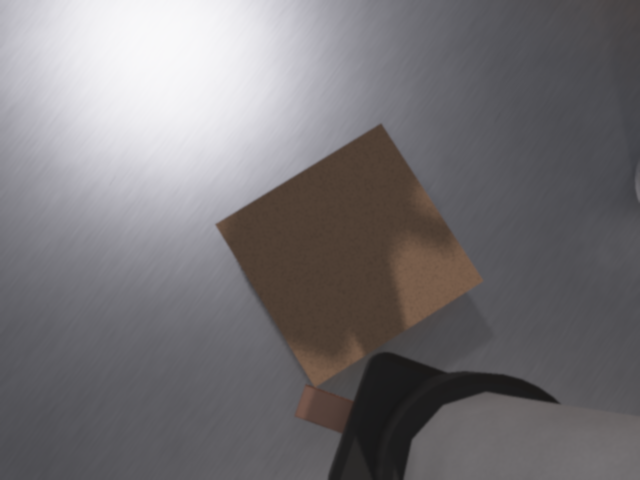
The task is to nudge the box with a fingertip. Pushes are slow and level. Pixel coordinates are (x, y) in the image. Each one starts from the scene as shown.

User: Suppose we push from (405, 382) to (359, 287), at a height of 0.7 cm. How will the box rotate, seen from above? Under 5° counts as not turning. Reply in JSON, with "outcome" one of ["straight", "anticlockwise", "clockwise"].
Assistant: {"outcome": "straight"}

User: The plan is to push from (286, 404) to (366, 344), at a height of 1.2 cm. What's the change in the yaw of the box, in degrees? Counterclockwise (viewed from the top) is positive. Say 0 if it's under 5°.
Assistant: 23

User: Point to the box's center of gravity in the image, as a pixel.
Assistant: (346, 258)

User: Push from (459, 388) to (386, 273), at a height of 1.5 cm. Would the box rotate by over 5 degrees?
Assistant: Yes

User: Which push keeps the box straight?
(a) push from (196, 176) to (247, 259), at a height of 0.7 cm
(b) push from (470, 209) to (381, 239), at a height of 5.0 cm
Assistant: (b)

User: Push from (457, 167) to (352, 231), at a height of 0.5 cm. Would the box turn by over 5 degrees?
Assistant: Yes.

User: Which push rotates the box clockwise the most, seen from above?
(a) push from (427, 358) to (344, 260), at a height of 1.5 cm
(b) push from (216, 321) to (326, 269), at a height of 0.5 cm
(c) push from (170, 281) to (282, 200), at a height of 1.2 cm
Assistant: (c)

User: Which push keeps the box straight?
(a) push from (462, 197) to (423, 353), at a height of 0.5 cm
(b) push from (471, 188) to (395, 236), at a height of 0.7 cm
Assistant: (b)

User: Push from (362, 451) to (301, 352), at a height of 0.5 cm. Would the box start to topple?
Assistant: No.

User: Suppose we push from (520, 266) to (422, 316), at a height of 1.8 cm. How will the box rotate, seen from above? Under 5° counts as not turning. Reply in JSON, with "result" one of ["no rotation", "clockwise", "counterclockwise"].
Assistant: {"result": "clockwise"}
